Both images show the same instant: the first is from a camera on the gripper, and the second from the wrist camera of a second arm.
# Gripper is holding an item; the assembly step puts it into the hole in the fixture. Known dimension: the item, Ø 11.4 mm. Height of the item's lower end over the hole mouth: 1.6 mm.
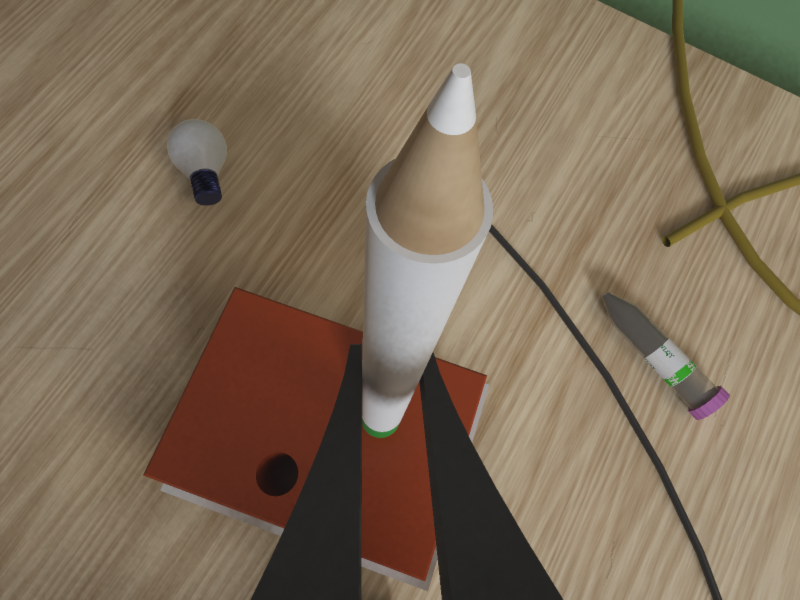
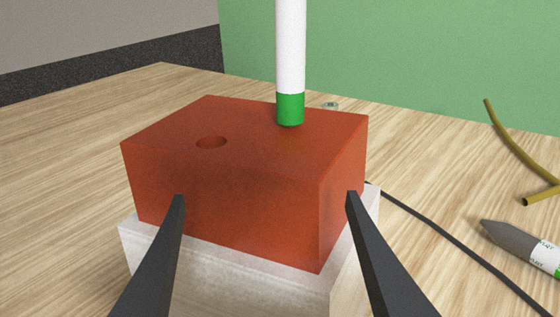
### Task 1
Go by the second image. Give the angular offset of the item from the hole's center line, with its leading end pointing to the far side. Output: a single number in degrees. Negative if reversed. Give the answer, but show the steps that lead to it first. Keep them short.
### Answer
If it were straight, the item would be seen about 67° from end-on
It's seen about 69° from end-on
Its tail end leans 69 - 67 = 2° to the far side, so its leading end points to the near side
Answer: -2
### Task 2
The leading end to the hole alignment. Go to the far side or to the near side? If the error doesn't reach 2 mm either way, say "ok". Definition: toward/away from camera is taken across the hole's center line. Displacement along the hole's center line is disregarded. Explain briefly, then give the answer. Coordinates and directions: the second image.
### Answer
Leading end at (290, 122), hole at (211, 142)
Gap along the axis ≈ 1.6 mm
Pushed straight in, it lands at (290, 126)
Its miss has a component of 9.7 px to the far side
Scale that way ≈ 1.04 px/mm
Offset = 9.7 / 1.04 = 9.3 mm
Answer: near side
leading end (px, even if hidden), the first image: (380, 418)
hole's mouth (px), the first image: (277, 474)
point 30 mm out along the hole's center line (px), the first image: (255, 470)
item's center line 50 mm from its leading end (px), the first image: (389, 381)
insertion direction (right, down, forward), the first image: [-0.06, 0.33, 0.94]
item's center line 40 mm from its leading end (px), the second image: (290, 19)
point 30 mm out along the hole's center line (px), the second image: (201, 64)
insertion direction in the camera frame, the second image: [0.04, 0.88, 0.47]
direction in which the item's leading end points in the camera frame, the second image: [0.01, 0.90, 0.44]
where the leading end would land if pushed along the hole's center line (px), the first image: (380, 418)
